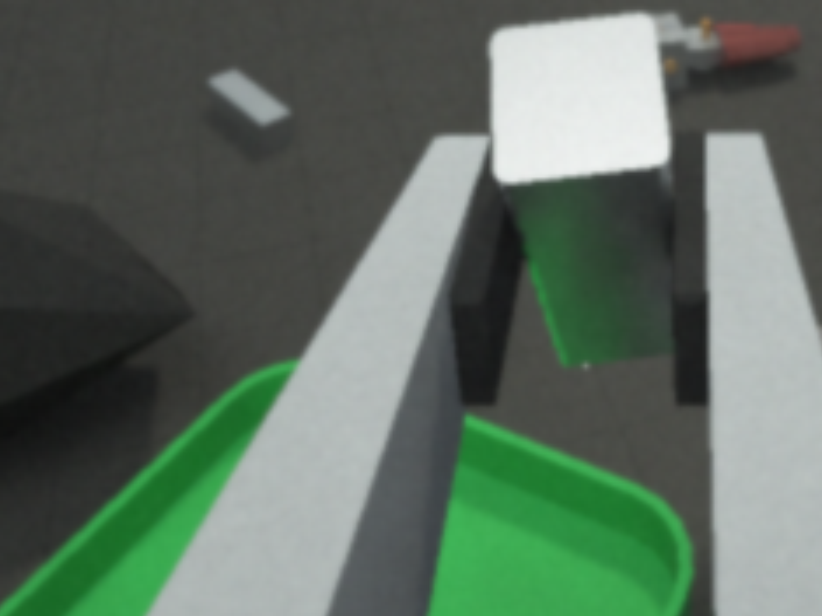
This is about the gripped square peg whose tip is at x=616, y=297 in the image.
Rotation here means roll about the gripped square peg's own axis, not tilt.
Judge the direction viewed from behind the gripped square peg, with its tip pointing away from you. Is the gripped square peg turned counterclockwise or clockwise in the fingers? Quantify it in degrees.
6.6 deg counterclockwise
